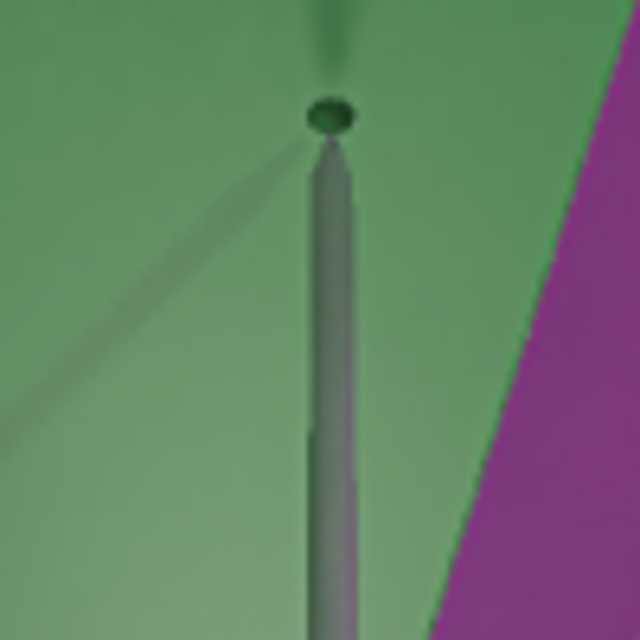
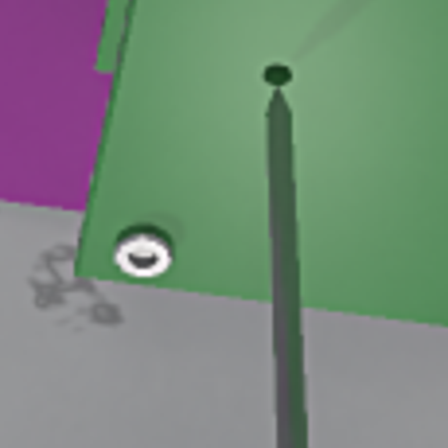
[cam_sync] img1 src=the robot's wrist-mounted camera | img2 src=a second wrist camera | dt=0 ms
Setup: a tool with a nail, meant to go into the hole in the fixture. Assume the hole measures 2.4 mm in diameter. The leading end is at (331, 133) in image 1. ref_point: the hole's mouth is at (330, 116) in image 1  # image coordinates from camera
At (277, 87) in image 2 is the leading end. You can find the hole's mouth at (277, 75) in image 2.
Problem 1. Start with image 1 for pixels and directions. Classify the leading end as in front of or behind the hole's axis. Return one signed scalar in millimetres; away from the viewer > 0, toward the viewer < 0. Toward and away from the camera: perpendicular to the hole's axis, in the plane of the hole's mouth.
-0.1
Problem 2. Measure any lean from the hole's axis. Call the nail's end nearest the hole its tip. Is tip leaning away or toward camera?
toward
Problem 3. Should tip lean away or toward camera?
away
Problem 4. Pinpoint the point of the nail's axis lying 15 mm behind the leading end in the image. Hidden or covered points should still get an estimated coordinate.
(332, 374)
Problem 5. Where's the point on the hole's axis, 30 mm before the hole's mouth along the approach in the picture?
(346, 613)
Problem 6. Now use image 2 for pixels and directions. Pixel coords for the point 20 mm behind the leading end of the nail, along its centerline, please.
(285, 271)
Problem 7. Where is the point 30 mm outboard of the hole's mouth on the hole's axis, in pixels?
(281, 382)
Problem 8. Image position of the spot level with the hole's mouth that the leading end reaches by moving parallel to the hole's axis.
(277, 75)
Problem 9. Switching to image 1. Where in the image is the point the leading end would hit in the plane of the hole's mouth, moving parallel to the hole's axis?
(330, 115)
